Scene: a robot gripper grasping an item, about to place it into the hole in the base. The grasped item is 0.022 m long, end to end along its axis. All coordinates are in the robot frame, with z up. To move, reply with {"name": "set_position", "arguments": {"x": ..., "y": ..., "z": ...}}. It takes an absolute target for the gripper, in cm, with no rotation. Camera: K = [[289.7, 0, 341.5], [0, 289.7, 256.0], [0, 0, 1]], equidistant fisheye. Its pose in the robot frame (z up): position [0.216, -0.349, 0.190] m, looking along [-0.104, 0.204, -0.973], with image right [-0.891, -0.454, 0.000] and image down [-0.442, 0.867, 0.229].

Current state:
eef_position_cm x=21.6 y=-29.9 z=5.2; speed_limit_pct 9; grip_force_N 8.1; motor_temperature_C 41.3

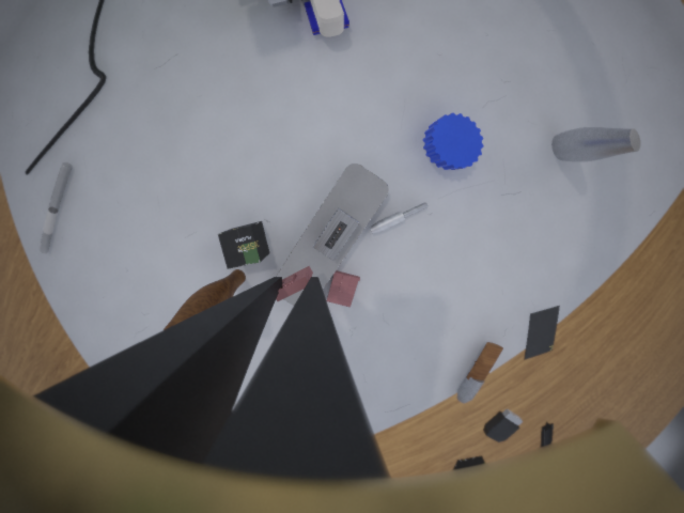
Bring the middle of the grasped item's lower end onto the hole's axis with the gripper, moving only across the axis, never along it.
{"name": "set_position", "arguments": {"x": 20.7, "y": -32.6, "z": 5.2}}
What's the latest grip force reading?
8.1 N
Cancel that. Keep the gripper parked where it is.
{"name": "set_position", "arguments": {"x": 21.6, "y": -29.9, "z": 5.2}}
